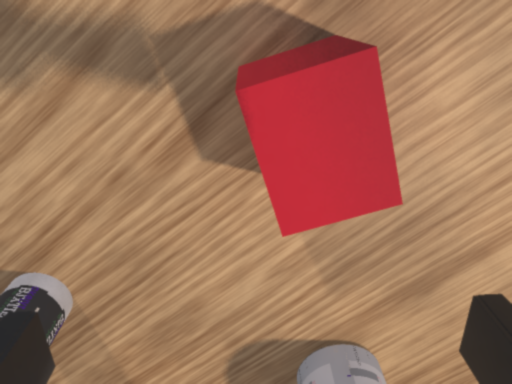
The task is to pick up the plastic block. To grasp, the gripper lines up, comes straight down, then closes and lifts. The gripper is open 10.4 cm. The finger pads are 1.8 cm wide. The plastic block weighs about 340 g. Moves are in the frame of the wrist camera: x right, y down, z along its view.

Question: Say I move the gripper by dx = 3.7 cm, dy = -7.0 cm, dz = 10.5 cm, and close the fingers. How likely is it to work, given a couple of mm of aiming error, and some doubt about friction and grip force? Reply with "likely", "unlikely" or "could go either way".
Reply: likely

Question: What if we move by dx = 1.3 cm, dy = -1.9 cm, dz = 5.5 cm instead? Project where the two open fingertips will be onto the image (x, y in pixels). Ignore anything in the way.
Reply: (155, 236) and (422, 226)

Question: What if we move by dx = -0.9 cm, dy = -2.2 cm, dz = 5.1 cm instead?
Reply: (95, 231) and (370, 221)
